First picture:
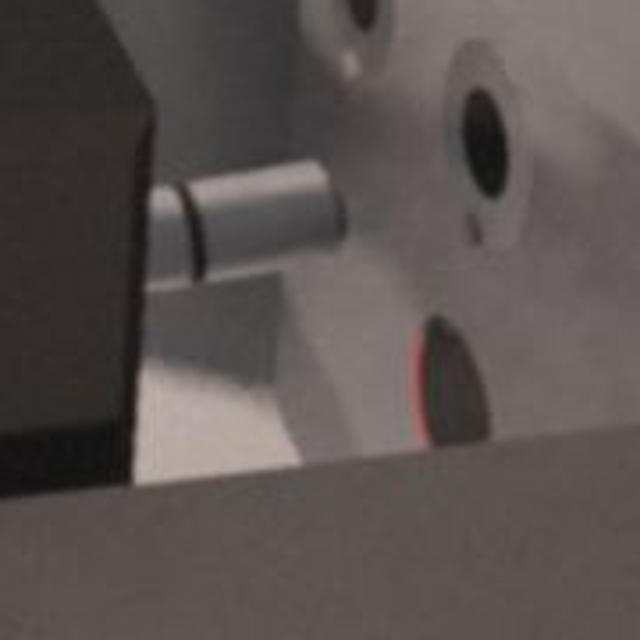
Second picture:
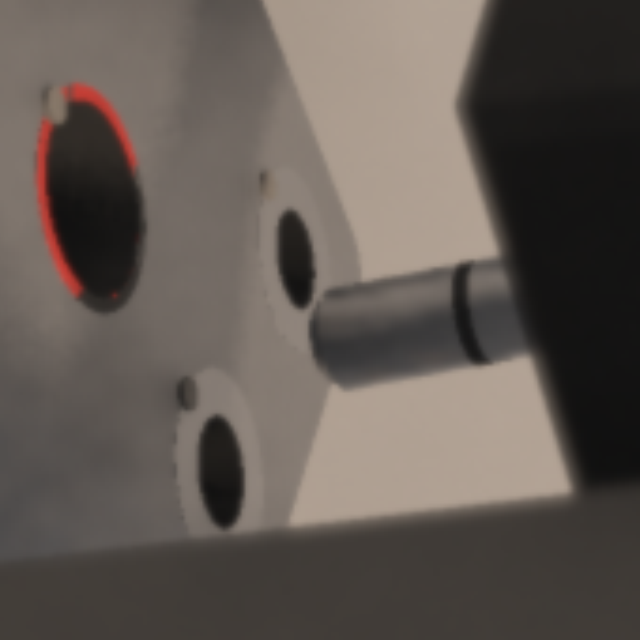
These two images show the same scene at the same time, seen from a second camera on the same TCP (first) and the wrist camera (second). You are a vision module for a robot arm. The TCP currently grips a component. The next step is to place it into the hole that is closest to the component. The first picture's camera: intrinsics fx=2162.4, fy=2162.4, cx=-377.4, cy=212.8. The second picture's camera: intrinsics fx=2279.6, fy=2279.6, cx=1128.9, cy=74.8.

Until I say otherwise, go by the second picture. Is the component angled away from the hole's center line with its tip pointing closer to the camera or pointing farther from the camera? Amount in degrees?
Farther, 1°
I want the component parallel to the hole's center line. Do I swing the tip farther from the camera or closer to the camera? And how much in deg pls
Closer, 1°
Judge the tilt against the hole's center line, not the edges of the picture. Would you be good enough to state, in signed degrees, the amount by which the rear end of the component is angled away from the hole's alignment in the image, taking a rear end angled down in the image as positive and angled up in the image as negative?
-2°
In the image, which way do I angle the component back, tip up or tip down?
Tip up
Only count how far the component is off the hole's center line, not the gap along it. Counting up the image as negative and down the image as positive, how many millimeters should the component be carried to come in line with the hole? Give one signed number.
+6.8 mm
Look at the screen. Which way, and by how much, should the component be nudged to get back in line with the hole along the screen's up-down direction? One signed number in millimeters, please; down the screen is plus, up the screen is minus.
+6.8 mm
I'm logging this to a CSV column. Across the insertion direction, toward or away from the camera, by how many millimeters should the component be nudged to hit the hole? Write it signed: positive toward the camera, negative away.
-0.9
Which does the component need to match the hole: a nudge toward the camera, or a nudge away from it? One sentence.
It needs a nudge away from the camera.
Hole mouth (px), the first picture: (485, 143)
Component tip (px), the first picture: (335, 208)
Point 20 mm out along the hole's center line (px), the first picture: (154, 190)
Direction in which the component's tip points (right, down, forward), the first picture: [0.98, -0.17, -0.03]
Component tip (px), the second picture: (324, 342)
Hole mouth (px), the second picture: (220, 472)
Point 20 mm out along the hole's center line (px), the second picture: (549, 423)
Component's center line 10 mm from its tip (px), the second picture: (486, 311)
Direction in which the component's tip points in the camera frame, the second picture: [-0.98, 0.19, 0.01]
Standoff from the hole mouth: 7.4 mm
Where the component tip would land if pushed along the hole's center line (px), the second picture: (202, 360)
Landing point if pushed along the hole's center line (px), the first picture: (452, 191)
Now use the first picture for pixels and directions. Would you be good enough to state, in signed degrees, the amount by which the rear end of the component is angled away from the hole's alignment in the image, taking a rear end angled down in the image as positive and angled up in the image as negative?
+2°
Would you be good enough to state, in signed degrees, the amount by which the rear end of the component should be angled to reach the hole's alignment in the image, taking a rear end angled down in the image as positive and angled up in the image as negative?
-2°
